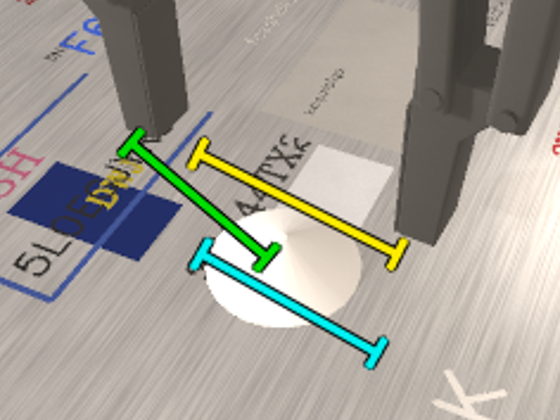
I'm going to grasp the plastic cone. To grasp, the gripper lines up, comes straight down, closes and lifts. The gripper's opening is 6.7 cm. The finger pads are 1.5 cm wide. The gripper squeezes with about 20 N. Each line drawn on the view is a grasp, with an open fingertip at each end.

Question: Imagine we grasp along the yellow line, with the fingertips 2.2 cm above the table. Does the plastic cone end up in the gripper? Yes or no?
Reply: No
